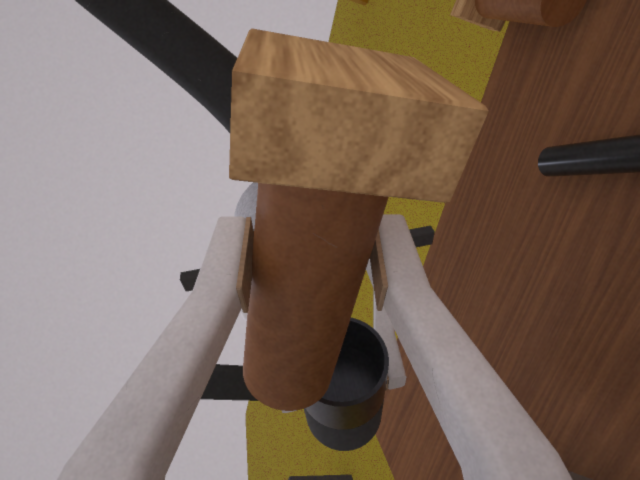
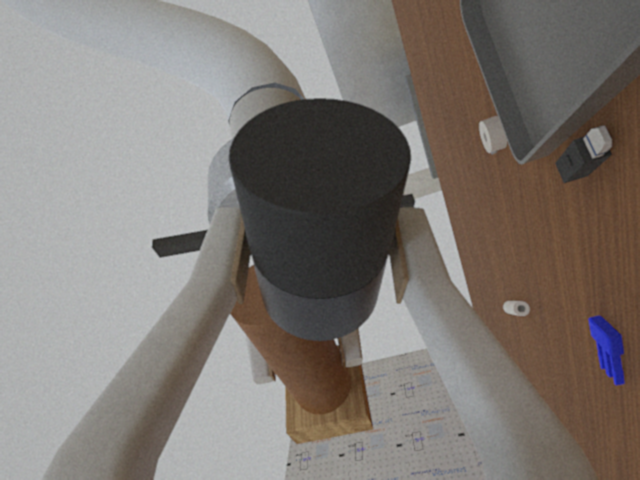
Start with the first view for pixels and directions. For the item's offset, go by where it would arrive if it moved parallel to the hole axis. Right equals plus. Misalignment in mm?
-17 mm
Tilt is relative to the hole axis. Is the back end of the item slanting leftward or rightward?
It slants rightward.
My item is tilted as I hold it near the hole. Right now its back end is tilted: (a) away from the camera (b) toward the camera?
a
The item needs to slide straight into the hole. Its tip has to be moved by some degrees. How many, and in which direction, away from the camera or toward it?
8 degrees, away from the camera.
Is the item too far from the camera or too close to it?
Too close to the camera, by 7 mm.
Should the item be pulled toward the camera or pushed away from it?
pushed
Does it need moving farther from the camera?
Yes.
